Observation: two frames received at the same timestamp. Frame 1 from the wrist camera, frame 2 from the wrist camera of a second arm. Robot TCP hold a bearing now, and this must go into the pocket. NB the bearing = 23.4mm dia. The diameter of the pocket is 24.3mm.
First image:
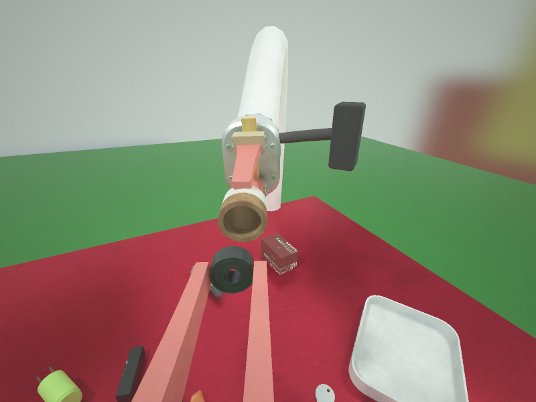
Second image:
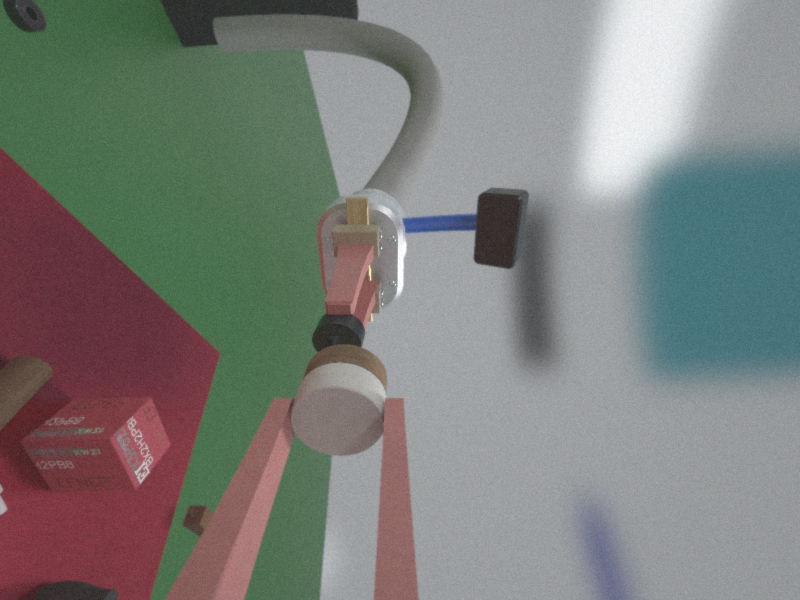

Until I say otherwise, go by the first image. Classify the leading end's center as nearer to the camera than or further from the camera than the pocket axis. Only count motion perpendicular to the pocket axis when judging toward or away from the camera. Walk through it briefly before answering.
The first image: leading end at [233, 264], pocket at [242, 222]
The second image: leading end at [336, 343], pocket at [346, 377]
Let g be the gap along the axis, d the offset away from the first image's camera, and s the offset to the right in the first image
s ≈ -1.2 mm
In the first image it looks 23.3 mm out along the axis: 0.56 g + 0.83 d + 0.01 s = 23.3
In the second image it looks 14.4 mm out along the axis: 0.64 g - 0.33 d + 0.7 s = 14.4
Solving: g = 28.4 mm, d = 8.9 mm
So: further
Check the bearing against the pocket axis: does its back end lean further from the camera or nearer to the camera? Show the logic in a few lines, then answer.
If it were straight, the bearing would be seen about 43° from end-on
It's seen about 37° from end-on
Its back end leans 43 - 37 = 6° nearer to the camera, so its leading end points further from the camera
So: nearer
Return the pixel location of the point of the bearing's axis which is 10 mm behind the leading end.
[232, 276]
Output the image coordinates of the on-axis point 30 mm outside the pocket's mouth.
[237, 253]
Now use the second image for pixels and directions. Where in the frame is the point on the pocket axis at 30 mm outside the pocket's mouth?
[355, 335]
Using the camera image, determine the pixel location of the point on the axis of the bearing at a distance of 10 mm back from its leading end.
[341, 330]
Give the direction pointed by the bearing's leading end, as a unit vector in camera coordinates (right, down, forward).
[-0.10, 0.54, -0.84]
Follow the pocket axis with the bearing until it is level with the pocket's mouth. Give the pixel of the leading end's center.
[325, 383]
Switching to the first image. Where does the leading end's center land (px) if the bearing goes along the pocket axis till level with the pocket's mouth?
[238, 233]
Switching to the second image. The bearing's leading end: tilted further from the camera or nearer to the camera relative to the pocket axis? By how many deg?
7° further
